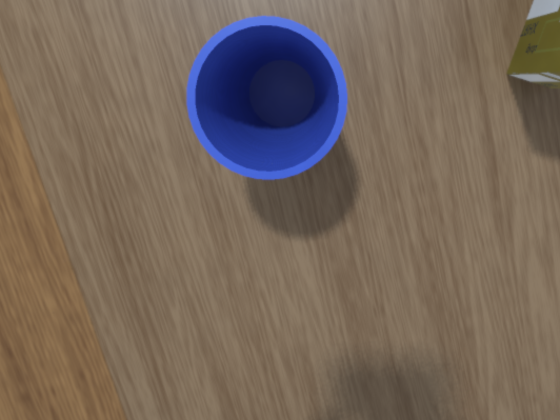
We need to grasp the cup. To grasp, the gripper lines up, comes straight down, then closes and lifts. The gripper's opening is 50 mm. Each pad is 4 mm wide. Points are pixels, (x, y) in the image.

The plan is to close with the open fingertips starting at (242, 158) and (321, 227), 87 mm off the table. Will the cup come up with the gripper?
No
